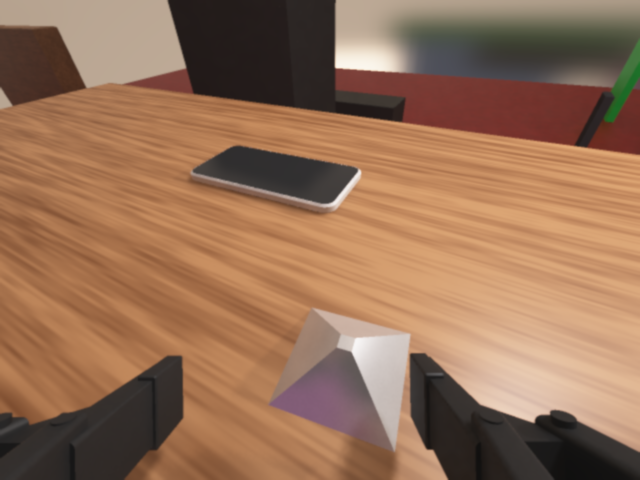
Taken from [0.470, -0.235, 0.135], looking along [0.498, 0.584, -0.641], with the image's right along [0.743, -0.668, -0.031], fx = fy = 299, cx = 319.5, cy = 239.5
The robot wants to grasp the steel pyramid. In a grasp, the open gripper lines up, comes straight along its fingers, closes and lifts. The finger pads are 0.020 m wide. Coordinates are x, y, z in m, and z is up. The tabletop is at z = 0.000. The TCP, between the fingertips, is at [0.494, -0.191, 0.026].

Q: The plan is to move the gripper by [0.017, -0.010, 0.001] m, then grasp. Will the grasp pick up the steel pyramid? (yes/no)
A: no
